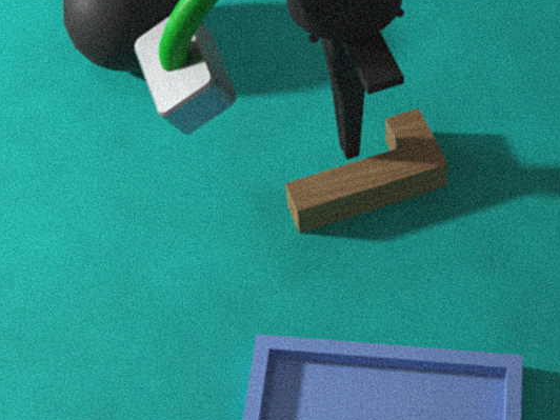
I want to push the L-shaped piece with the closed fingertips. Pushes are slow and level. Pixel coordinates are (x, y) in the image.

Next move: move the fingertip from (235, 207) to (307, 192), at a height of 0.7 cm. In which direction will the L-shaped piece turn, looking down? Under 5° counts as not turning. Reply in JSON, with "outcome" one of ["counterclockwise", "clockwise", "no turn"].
{"outcome": "no turn"}

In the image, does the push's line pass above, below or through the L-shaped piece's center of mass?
Through it

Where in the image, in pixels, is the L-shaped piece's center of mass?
(375, 175)

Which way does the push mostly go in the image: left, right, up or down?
right
